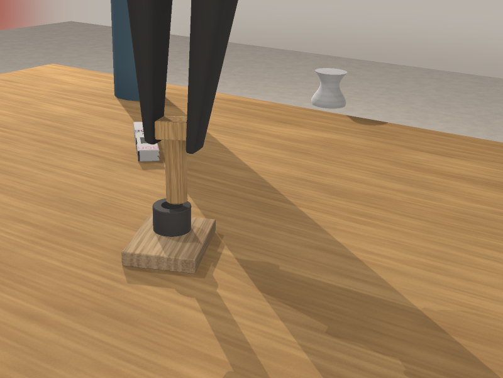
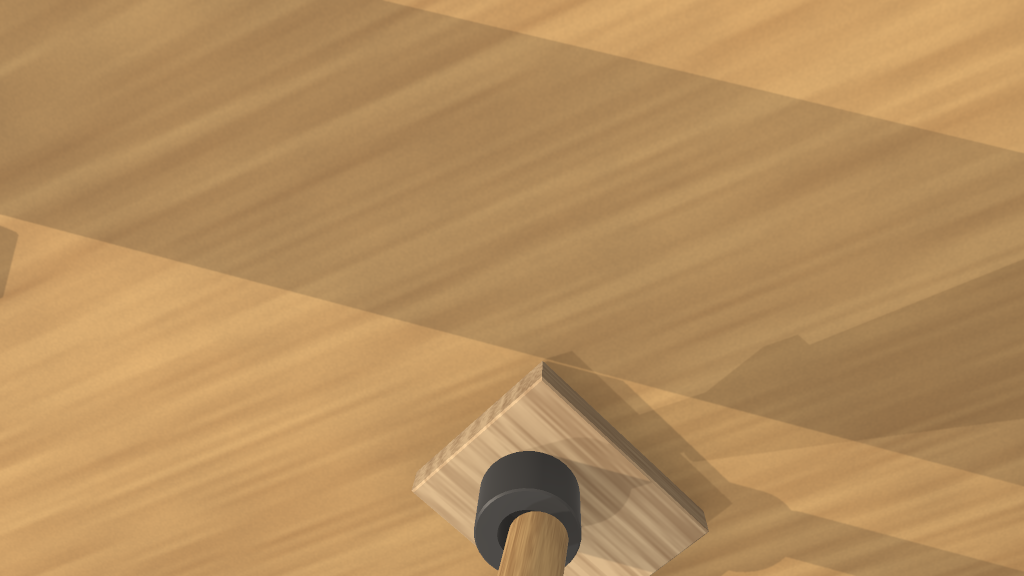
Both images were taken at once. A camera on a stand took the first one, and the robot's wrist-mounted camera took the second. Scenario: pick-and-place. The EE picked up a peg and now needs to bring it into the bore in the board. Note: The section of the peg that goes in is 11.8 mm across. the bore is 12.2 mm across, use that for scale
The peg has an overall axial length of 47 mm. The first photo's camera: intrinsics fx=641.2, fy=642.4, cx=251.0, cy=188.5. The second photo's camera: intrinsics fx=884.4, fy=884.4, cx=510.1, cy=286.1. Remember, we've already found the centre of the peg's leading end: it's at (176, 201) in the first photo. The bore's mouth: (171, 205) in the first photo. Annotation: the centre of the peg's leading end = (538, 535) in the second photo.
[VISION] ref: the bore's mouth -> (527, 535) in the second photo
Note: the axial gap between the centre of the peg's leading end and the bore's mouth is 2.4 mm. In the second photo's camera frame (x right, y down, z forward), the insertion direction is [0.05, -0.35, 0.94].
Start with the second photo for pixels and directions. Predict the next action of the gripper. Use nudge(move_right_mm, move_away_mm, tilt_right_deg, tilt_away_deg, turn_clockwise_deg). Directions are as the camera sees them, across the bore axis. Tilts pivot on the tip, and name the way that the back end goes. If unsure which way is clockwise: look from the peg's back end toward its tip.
nudge(-2.2, 2.0, 5, 2, 0)

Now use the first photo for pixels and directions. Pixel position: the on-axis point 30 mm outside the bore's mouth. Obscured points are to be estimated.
(171, 154)

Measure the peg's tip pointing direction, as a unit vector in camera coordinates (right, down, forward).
[-0.01, 0.96, 0.28]

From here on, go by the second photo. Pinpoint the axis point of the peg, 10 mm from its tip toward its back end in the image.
(532, 566)

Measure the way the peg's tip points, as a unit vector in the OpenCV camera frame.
[0.14, -0.31, 0.94]

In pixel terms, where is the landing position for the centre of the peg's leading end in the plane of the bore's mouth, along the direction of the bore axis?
(538, 527)

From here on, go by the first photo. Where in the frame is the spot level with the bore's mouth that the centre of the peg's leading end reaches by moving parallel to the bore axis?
(177, 205)
